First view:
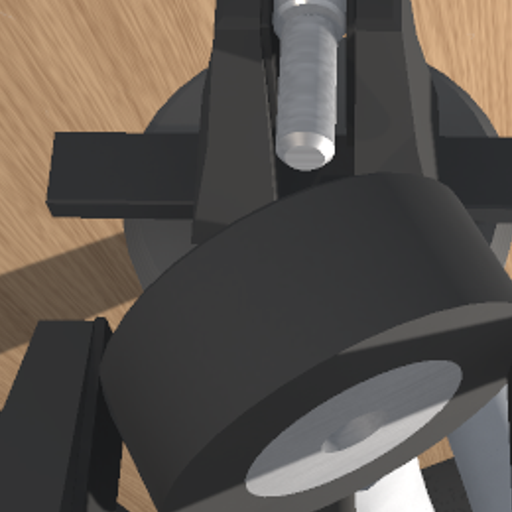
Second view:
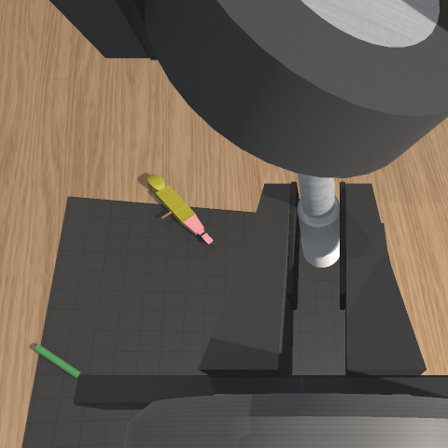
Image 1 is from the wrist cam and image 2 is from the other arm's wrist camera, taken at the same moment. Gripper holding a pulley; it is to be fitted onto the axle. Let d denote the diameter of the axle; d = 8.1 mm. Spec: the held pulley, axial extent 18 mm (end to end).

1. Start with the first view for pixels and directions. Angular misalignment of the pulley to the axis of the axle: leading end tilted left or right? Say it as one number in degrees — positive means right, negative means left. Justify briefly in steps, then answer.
Leading end at [285, 308]
10 mm back along its center line: [322, 373]
If it were straight, that would be at [282, 381]
The difference has a component of 40.0 px right
At about 8.3 px/mm, that's 40.0 / 8.3 = 4.8 mm
Its back end leans asin(4.8 / 10) = 29° that way, so its leading end points left
Answer: -29
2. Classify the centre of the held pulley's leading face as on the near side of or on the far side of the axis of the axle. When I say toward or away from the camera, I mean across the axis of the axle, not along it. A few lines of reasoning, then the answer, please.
The first view: leading end at [285, 308], axle at [304, 158]
The second view: leading end at [299, 45], axle at [314, 155]
Let g be the gap along the axis, d the offset away from the first view's camera, and s the offset to the right in the first view
s ≈ -1.7 mm
In the first view it looks 18.1 mm out along the axis: 0.81 g + 0.59 d = 18.1
In the second view it looks 18.2 mm out along the axis: 0.56 g - 0.82 d - 0.13 s = 18.2
Solving: g = 25.6 mm, d = -4.5 mm
Answer: near side
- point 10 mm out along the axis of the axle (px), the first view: [302, 220]
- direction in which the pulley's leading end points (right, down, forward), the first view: [-0.46, -0.83, 0.31]
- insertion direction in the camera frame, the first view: [0.02, -0.93, 0.37]
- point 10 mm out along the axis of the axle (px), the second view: [312, 125]
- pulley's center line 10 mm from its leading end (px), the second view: [327, 2]
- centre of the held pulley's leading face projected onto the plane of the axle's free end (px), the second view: [308, 137]
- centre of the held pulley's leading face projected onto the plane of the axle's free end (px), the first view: [292, 137]
